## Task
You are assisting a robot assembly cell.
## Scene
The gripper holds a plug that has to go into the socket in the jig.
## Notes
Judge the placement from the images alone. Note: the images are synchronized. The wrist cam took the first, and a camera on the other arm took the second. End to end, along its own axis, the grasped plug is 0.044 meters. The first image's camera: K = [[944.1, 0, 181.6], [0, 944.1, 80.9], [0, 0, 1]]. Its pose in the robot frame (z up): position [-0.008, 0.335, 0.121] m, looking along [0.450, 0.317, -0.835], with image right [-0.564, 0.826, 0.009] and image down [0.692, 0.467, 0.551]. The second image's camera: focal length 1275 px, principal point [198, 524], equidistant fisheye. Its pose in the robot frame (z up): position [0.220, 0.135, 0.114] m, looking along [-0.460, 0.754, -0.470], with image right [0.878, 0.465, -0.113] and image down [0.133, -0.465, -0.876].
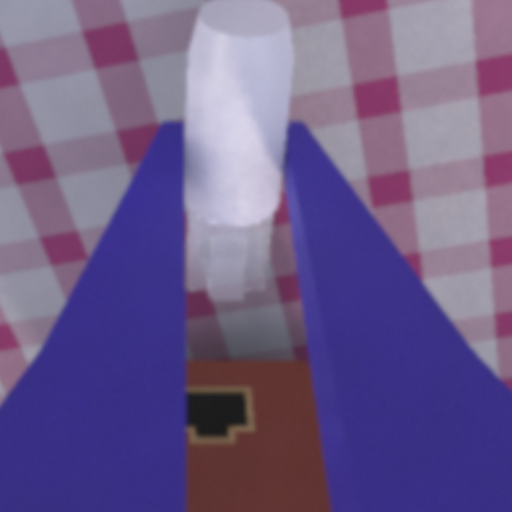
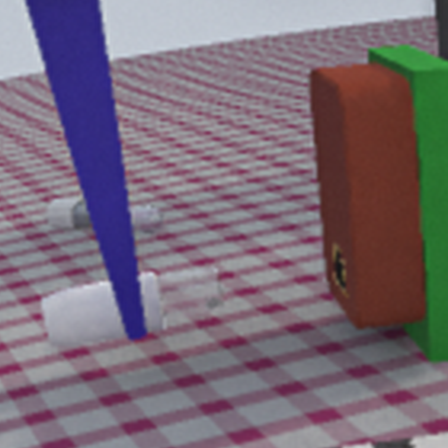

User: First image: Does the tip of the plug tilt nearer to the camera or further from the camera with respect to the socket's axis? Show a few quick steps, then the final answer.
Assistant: Tip at [225, 275]
30 mm back along its center line: [237, 107]
If it were straight, that would be at [232, 114]
The difference has a component of 7.5 px further from the camera
At about 4.28 px/mm, that's 7.5 / 4.28 = 1.8 mm
Its tail end leans asin(1.8 / 30) = 3° that way, so its tip points nearer to the camera
Answer: nearer

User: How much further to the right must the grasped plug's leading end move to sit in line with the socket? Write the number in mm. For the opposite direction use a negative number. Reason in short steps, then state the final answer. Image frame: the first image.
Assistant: Tip at [225, 275], socket at [211, 409]
Gap along the axis ≈ 30.0 mm
Pushed straight in, it lands at [219, 404]
Its miss has a component of 7.6 px to the right
Scale that way ≈ 5.95 px/mm
Offset = 7.6 / 5.95 = 1.3 mm
Answer: -1.3

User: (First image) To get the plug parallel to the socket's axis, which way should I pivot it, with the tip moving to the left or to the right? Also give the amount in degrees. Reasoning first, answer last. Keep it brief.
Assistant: Tip at [225, 275]
30 mm back along its center line: [237, 107]
If it were straight, that would be at [232, 114]
The difference has a component of 4.4 px to the right
At about 7.45 px/mm, that's 4.4 / 7.45 = 0.6 mm
Its tail end leans asin(0.6 / 30) = 1° that way, so its tip points to the left
Answer: right, 1°
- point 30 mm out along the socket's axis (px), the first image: [216, 280]
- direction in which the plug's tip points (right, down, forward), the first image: [-0.03, 0.86, 0.50]
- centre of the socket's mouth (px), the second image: [339, 271]
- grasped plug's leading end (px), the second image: [220, 289]
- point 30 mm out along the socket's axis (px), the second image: [220, 287]
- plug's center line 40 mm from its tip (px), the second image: [62, 319]
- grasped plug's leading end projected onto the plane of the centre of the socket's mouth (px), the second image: [338, 273]
